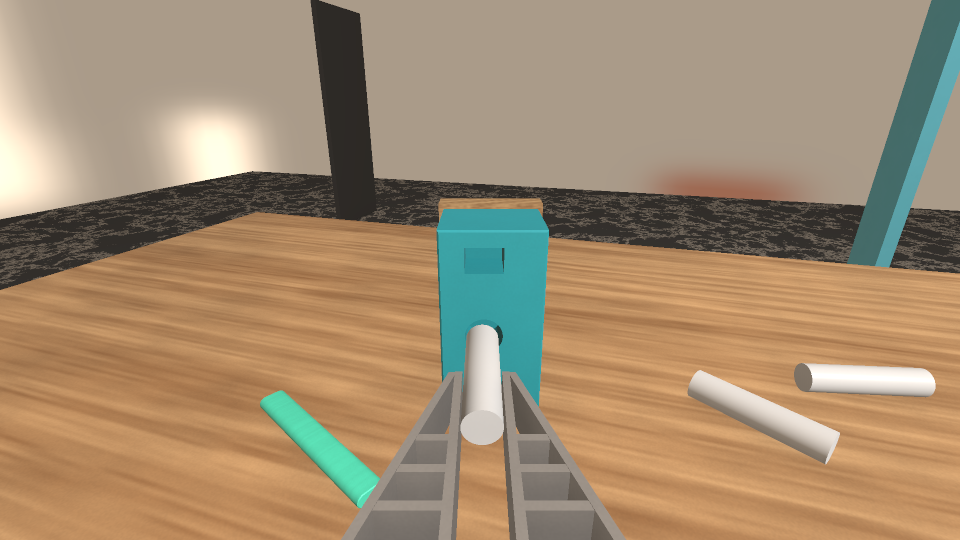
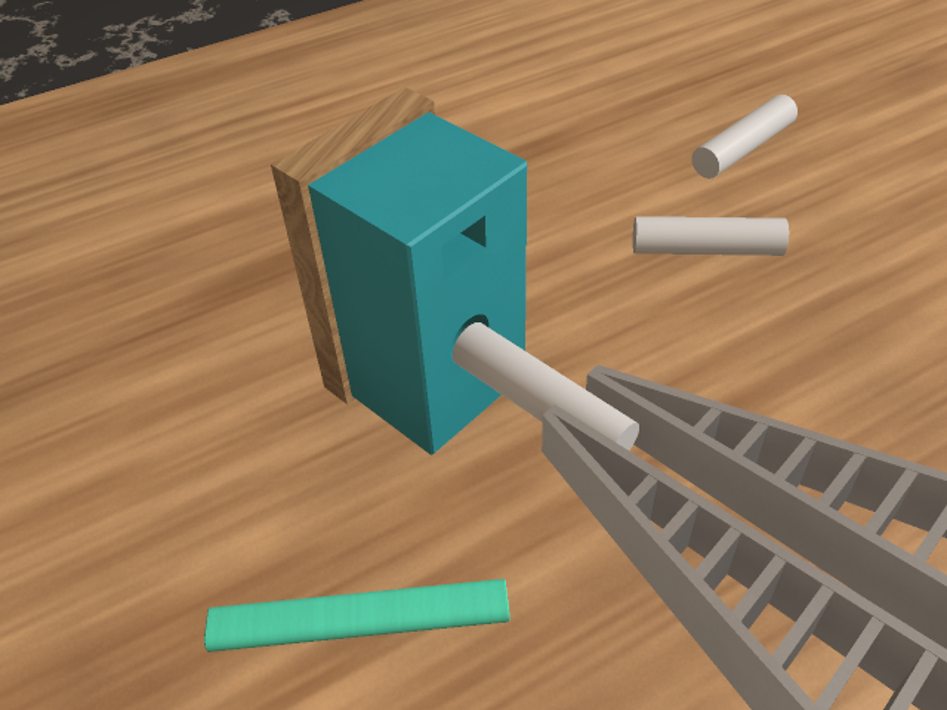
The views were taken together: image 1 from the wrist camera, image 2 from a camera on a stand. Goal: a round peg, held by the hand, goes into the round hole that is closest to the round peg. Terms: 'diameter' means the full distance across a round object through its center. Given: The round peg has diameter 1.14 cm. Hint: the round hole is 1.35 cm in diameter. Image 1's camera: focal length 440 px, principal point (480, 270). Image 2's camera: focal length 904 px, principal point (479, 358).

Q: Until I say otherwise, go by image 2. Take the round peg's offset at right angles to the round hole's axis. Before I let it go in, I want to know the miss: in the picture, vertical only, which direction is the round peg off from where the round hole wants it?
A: Down
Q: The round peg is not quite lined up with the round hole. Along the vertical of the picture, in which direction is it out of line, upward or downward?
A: Downward
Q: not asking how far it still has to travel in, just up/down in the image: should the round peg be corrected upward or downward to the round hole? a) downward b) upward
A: b
